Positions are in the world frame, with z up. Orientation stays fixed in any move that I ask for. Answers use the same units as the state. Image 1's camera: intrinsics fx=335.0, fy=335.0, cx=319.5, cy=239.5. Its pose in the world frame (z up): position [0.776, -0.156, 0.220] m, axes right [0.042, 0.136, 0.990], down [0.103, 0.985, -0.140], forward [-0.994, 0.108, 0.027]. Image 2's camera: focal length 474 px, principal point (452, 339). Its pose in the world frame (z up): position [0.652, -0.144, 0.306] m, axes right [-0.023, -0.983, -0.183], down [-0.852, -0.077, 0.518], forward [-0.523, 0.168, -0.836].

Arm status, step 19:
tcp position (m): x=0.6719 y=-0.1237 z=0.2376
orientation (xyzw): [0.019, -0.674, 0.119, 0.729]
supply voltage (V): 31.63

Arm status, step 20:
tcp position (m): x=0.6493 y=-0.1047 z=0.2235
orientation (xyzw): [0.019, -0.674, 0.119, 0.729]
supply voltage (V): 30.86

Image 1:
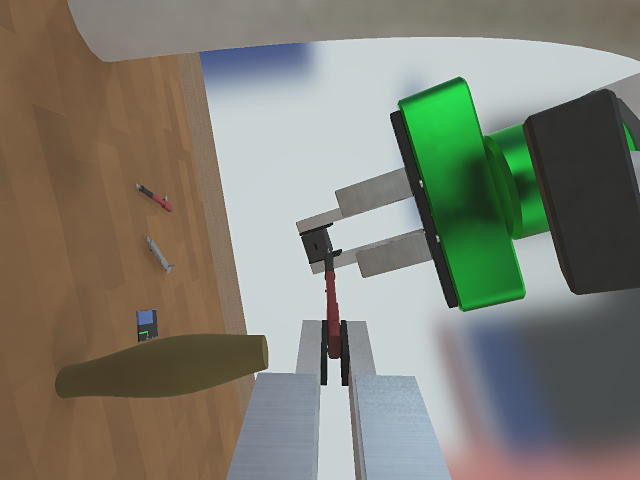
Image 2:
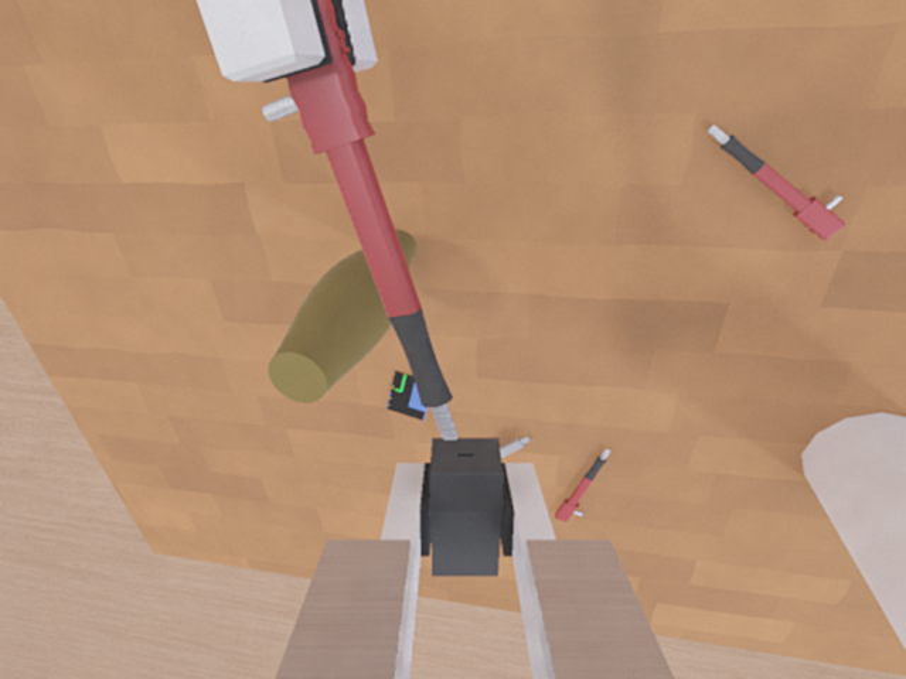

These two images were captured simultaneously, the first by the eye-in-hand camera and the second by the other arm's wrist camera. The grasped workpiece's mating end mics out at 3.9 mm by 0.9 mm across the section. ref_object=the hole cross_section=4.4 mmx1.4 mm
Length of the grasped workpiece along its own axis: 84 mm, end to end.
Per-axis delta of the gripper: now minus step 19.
x=-0.0226 y=0.0190 z=-0.0141
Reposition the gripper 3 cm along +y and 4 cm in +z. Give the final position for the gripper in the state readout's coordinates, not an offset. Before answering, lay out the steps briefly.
Now at x=0.6493 y=-0.1047 z=0.2235
Move by x=0.0000 y=0.0300 z=0.0400
x: 0.6493 + 0.0000 = 0.6493
y: -0.1047 + 0.0300 = -0.0747
z: 0.2235 + 0.0400 = 0.2635
So: x=0.6493 y=-0.0747 z=0.2635
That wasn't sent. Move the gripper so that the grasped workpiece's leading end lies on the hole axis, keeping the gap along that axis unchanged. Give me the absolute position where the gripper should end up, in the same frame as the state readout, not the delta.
x=0.6483 y=-0.1069 z=0.2153
